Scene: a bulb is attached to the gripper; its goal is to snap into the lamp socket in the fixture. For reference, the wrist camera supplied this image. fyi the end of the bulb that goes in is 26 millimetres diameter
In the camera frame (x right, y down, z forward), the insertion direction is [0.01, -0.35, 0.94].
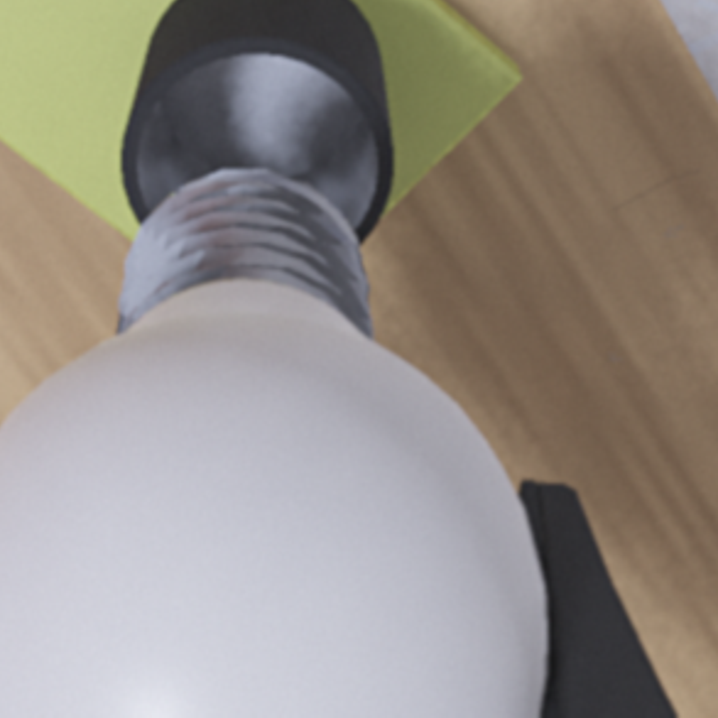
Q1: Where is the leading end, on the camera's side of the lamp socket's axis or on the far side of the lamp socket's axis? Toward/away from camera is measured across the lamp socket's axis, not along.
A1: Far side

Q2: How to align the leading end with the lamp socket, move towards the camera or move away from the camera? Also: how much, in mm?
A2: Towards, 7.2 mm

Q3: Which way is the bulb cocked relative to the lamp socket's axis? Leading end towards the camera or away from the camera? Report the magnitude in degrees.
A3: 0°

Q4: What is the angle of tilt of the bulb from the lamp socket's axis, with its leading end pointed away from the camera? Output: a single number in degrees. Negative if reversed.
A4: 0
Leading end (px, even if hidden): (246, 274)
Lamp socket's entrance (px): (257, 167)
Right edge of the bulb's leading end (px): (356, 280)
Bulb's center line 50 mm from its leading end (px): (238, 578)
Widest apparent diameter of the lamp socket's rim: 240 px
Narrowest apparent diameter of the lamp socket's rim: 218 px
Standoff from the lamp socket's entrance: 11.7 mm
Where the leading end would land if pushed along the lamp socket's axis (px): (250, 225)
